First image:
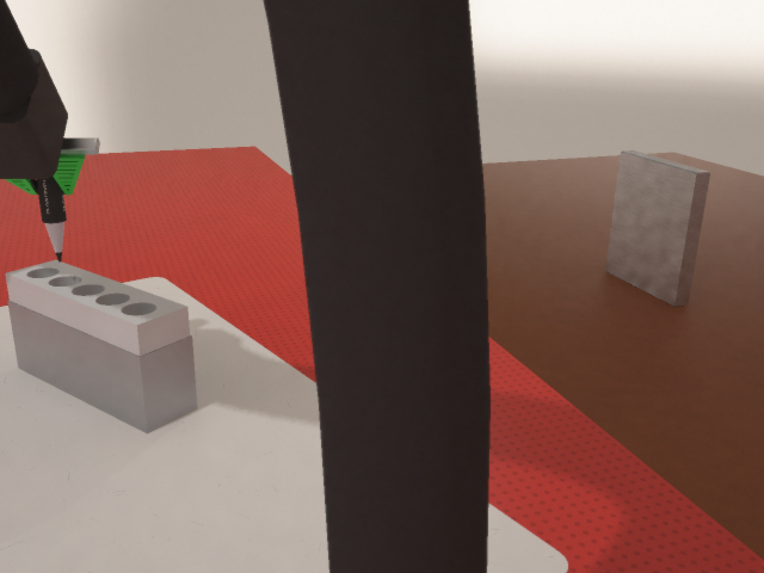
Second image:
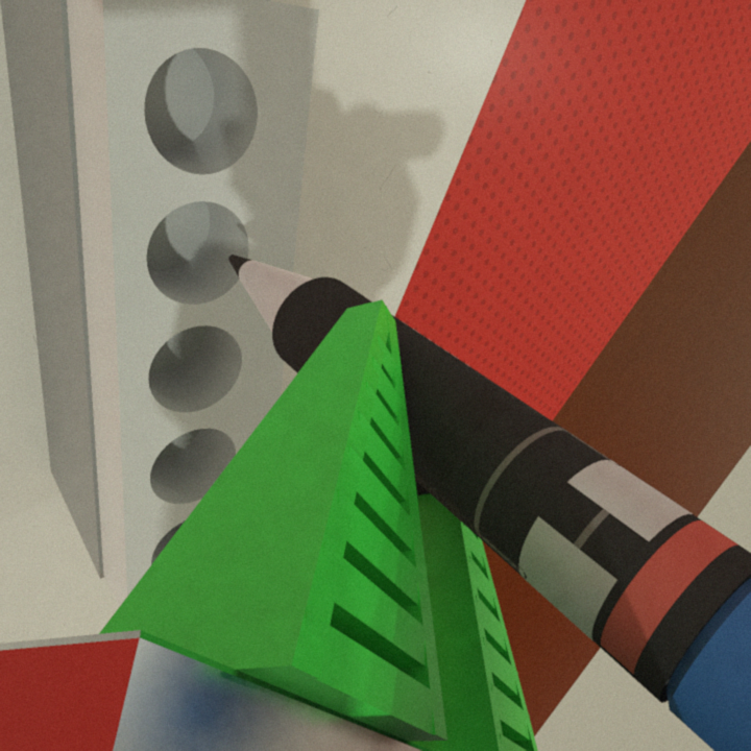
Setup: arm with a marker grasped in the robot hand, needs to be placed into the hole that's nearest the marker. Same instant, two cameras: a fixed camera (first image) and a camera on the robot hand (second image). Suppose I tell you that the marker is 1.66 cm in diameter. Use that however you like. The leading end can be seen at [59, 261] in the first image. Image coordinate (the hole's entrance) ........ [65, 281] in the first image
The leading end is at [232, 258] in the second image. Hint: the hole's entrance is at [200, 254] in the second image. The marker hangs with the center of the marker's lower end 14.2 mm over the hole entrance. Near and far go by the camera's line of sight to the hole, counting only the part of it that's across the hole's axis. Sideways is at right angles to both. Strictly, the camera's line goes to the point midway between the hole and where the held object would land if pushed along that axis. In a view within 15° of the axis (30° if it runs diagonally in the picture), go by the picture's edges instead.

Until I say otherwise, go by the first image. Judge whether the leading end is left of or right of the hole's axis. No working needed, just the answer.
Left
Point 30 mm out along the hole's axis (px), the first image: [60, 242]

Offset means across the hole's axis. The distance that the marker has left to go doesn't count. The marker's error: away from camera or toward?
Away from the camera.
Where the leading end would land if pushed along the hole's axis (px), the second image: [202, 235]
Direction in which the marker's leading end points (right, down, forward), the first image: [-0.02, 0.93, 0.36]
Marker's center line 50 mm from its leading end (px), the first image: [51, 195]
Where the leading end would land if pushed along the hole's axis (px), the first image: [62, 279]
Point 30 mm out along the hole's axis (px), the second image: [266, 309]

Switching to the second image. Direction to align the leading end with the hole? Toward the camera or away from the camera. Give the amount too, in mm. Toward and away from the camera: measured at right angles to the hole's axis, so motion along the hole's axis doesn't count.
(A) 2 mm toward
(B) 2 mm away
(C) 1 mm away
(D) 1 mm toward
B
